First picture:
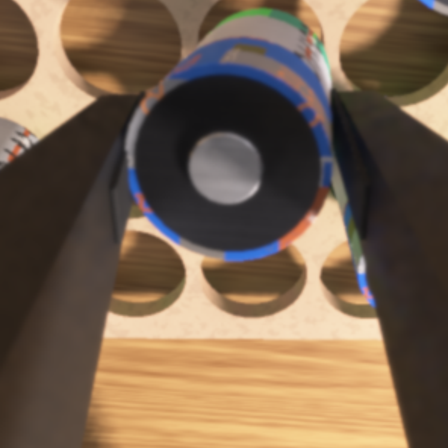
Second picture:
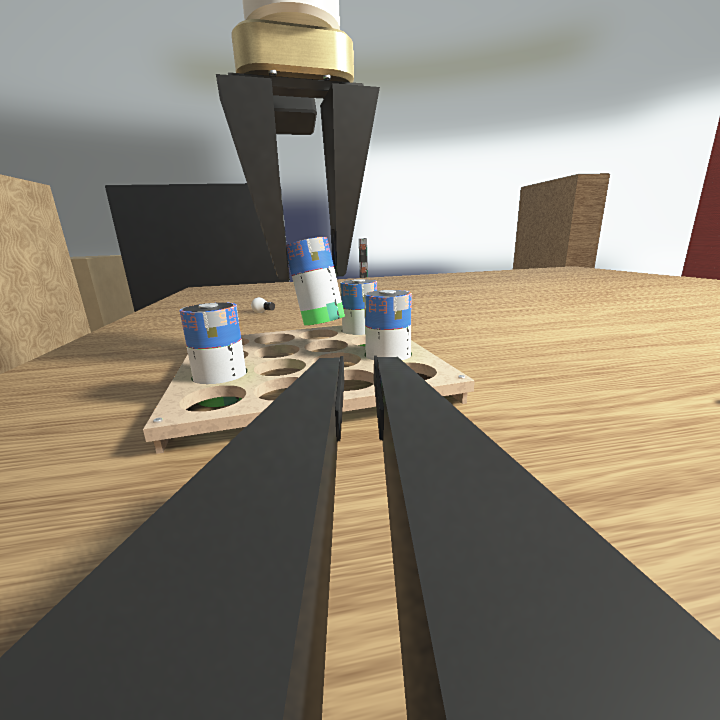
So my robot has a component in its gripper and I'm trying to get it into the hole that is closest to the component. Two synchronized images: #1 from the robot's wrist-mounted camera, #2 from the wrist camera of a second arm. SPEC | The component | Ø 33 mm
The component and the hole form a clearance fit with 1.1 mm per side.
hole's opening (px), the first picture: (260, 47)
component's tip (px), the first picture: (262, 75)
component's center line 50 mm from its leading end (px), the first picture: (235, 143)
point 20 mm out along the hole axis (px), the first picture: (263, 75)
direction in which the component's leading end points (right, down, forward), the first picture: [0.13, -0.26, 0.96]
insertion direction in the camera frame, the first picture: [-0.01, -0.41, 0.91]
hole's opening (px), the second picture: (326, 345)
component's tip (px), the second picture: (324, 320)
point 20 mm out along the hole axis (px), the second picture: (324, 321)
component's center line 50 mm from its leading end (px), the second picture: (309, 256)
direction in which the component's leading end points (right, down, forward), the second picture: [0.21, 0.95, 0.21]
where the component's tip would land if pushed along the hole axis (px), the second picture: (326, 345)
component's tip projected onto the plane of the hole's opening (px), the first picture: (259, 47)

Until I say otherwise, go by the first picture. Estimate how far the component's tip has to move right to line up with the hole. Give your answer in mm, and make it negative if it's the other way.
0

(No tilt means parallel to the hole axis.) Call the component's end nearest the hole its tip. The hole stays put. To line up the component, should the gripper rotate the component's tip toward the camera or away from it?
Rotate the tip 9.5° toward the camera.

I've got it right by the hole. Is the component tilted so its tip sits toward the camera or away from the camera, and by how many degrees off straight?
Tip away from the camera, 9.5°

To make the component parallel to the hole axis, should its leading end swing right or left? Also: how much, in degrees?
left, 6.8 degrees

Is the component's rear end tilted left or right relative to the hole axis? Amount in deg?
left, 6.8 degrees

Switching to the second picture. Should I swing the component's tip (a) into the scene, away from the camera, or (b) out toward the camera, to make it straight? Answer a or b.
a

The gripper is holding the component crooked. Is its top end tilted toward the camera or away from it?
away
